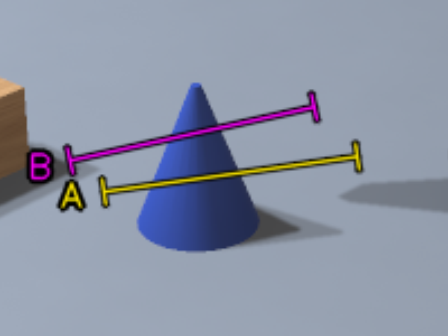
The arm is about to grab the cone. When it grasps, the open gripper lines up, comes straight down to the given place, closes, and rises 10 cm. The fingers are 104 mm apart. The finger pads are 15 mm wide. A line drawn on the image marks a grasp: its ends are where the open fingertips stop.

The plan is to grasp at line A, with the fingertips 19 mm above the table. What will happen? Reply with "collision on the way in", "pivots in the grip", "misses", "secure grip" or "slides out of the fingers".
secure grip
